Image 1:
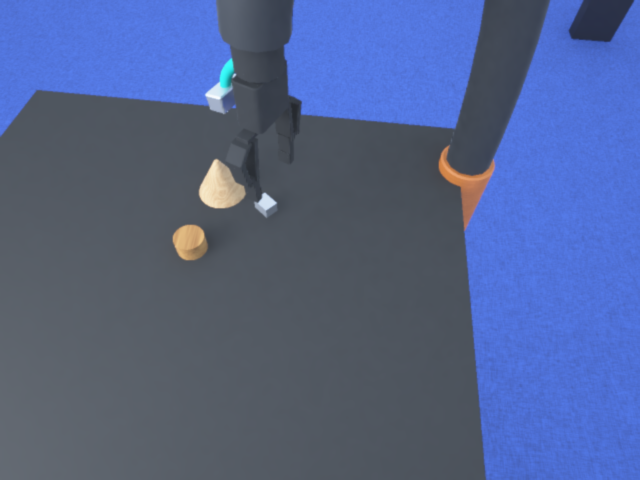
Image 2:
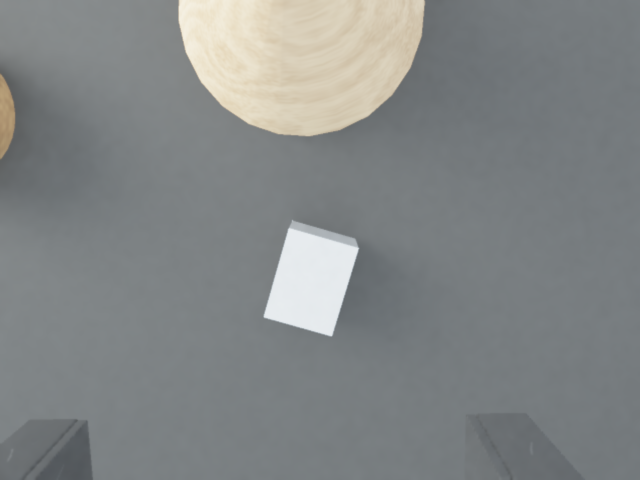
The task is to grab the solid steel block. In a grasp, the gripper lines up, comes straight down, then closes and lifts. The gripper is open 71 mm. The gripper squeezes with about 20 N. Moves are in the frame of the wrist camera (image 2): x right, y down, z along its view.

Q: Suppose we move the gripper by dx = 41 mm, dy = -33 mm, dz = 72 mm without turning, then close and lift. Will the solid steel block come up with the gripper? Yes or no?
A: No
